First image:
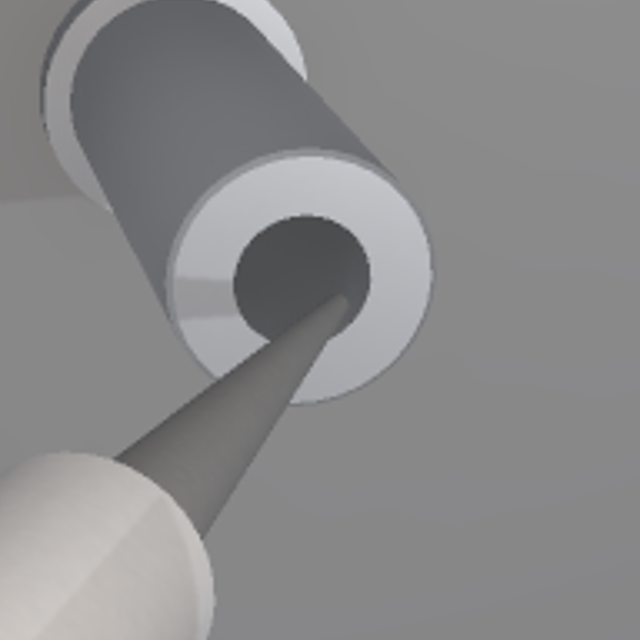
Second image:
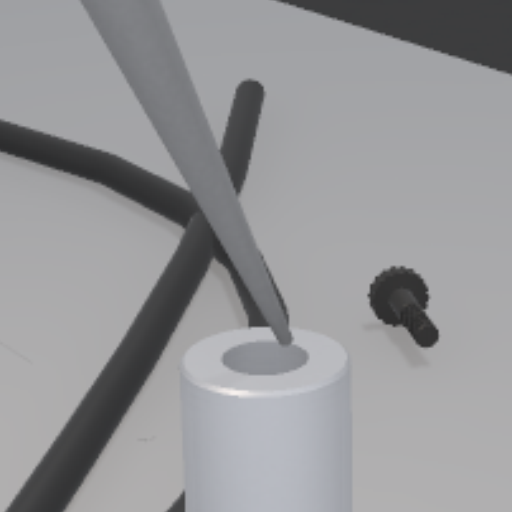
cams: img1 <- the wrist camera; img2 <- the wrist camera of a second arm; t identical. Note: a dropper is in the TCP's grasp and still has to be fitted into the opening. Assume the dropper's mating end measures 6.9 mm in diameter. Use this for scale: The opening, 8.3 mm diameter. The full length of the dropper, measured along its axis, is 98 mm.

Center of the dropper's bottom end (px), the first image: [337, 304]
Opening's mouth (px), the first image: [302, 281]
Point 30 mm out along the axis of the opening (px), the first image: [424, 458]
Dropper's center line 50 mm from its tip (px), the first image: [69, 595]
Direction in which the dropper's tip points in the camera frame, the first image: [0.43, -0.26, 0.86]
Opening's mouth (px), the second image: [265, 357]
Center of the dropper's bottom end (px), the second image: [286, 341]
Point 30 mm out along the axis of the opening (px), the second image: [256, 52]
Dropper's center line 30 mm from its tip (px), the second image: [167, 94]
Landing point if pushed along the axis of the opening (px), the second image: [286, 355]
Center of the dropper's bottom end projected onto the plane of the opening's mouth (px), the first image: [331, 297]
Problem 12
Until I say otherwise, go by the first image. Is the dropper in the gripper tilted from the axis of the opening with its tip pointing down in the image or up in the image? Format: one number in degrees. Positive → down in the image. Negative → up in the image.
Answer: 1
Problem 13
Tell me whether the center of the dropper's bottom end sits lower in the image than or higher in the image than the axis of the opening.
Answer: Lower
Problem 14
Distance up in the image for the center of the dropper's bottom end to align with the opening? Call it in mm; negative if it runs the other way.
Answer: 1.0
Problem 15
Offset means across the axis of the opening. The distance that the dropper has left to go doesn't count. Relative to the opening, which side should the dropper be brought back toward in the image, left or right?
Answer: Left
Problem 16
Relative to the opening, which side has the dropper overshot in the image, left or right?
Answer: Right
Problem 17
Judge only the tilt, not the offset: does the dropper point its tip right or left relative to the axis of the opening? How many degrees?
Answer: Right, 26°
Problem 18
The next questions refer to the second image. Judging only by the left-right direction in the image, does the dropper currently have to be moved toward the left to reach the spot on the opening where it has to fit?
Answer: Yes
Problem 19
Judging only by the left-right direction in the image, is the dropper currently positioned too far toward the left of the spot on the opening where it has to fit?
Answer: No
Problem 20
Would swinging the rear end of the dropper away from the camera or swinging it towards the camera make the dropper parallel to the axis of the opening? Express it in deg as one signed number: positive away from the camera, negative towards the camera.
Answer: 17
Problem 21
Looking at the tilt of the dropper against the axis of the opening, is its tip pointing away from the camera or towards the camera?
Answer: Away
